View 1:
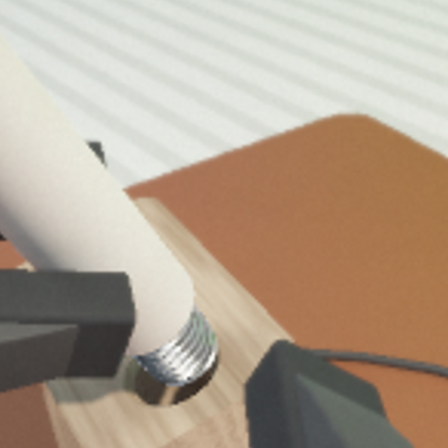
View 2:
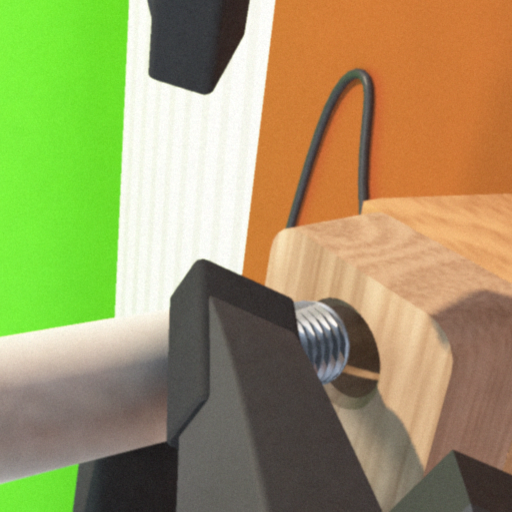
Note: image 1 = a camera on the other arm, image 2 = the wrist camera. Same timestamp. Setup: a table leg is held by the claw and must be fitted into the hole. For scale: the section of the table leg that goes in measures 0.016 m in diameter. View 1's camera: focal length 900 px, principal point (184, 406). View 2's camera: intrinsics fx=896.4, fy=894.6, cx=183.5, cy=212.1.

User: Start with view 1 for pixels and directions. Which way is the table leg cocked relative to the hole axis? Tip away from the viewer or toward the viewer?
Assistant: away

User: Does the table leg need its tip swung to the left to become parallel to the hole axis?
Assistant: yes

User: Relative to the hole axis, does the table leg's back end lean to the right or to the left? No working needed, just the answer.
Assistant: left
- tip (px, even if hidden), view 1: (182, 352)
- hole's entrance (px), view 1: (170, 368)
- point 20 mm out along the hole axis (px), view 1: (135, 297)
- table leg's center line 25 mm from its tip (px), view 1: (129, 289)
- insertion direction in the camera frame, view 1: [0.32, 0.64, 0.70]
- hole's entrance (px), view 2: (339, 353)
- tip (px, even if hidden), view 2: (315, 342)
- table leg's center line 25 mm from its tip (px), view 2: (228, 360)
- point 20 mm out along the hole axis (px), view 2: (253, 378)
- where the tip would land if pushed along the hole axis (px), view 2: (328, 338)
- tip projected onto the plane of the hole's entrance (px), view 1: (187, 362)

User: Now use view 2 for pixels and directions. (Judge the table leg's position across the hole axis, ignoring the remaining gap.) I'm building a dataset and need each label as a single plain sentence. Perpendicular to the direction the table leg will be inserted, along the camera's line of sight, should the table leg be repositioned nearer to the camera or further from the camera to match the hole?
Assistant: It should be repositioned nearer to the camera.

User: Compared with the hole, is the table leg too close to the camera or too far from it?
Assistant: Too far
